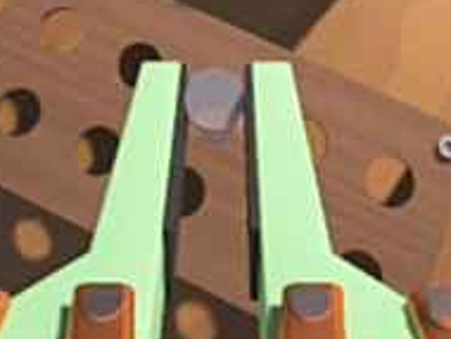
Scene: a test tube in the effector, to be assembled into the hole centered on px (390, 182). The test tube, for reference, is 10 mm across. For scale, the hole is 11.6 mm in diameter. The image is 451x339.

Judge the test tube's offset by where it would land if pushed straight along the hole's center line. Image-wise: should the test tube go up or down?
Down
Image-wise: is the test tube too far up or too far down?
Too far up
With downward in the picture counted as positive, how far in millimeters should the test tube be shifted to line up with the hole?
+12 mm
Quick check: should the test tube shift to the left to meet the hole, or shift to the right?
It should shift to the right.
